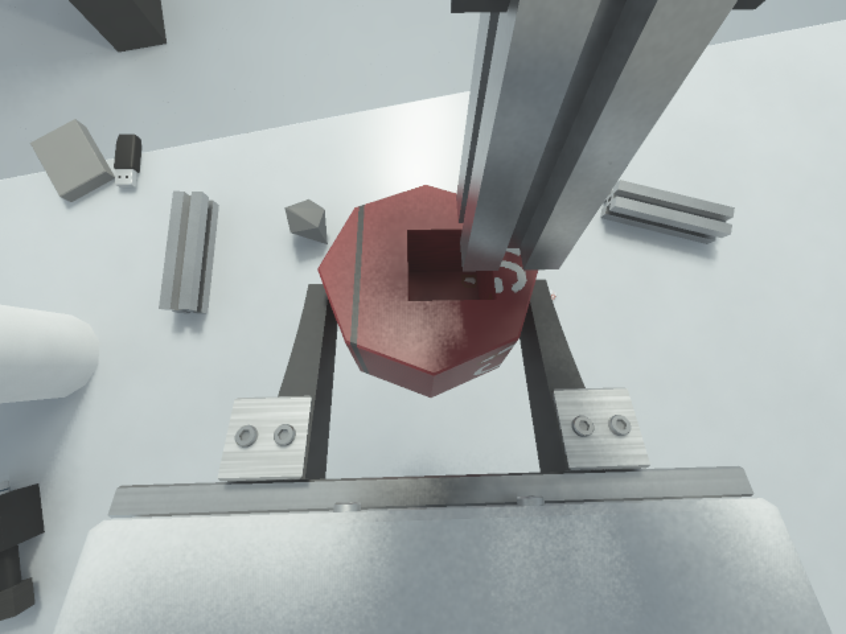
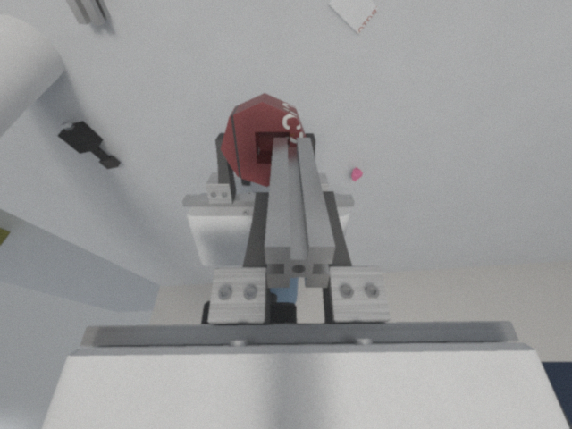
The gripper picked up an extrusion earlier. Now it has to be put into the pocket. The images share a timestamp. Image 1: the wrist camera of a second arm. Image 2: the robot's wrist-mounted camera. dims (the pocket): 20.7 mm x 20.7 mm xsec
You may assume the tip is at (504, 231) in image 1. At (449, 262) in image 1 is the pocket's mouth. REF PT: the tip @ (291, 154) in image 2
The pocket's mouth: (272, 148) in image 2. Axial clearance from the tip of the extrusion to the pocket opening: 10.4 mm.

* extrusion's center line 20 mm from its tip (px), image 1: (531, 154)
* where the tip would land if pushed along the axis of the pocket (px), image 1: (495, 259)
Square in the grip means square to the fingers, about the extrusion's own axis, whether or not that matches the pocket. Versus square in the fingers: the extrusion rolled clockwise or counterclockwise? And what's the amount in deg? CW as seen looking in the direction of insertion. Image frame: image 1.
clockwise, 1°
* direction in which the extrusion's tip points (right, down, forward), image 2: [-0.01, -0.63, 0.78]
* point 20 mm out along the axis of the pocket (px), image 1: (458, 204)
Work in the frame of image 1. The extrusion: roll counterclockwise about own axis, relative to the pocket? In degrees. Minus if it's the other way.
0
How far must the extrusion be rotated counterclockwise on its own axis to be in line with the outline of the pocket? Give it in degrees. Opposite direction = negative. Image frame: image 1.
0
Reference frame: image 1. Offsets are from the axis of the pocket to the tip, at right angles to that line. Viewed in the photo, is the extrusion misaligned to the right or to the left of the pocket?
Right
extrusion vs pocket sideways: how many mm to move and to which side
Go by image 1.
10.6 mm, left
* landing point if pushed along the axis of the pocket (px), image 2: (291, 147)
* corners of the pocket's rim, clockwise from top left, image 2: (254, 131), (289, 132), (289, 164), (257, 164)
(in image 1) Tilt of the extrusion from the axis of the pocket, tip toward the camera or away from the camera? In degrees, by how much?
0°
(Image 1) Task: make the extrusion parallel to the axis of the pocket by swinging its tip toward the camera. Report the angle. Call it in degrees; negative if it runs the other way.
0
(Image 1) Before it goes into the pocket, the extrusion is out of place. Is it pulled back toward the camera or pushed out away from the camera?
Pushed out
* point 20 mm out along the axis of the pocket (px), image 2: (271, 163)
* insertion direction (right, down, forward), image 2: [-0.01, -0.63, 0.78]
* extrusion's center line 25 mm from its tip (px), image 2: (293, 176)
